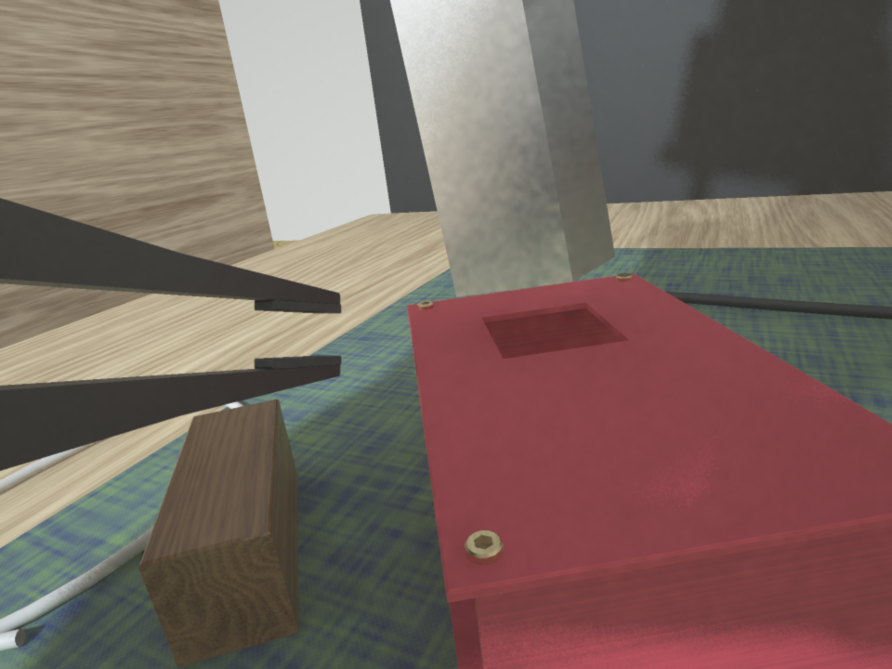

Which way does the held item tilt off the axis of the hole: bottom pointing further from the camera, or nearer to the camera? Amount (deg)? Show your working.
If it were straight, the held item would be seen about 74° from end-on
It's seen about 82° from end-on
Its upper end leans 82 - 74 = 8° further from the camera, so its bottom points nearer to the camera
Final answer: 8° nearer

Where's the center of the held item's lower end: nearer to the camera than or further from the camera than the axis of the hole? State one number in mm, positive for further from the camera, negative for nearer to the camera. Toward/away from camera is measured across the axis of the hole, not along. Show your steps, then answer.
Bottom at (537,276), hole at (548,327)
Gap along the axis ≈ 13.8 mm
Pushed straight in, it lands at (540,330)
Its miss has a component of 1.8 px nearer to the camera
Scale that way ≈ 1.46 px/mm
Offset = 1.8 / 1.46 = 1.2 mm
Final answer: -1.2

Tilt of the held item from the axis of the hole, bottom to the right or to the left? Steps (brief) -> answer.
Bottom at (537,276)
50 mm back along its center line: (495,56)
If it were straight, that would be at (524,43)
The difference has a component of 31.2 px to the left
At about 4.73 px/mm, that's 31.2 / 4.73 = 6.6 mm
Its upper end leans asin(6.6 / 50) = 8° that way, so its bottom points to the right
Final answer: right

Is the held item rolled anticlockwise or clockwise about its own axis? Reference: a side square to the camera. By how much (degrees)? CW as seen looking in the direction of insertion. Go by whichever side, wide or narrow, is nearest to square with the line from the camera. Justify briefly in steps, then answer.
Across its bottom, its midline runs from (486,283) to (596,268)
Square to the camera, that would run from (478,288) to (598,263)
So it's rolled about 26° clockwise
Final answer: 26° clockwise

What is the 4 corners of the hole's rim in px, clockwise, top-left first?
(481,317), (585,302), (629,340), (503,358)

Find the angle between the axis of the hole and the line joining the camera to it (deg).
69

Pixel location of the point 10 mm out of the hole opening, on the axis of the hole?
(546,289)

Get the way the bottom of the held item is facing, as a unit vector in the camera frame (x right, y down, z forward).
[0.22, 0.96, 0.20]

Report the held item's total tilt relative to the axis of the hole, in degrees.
11
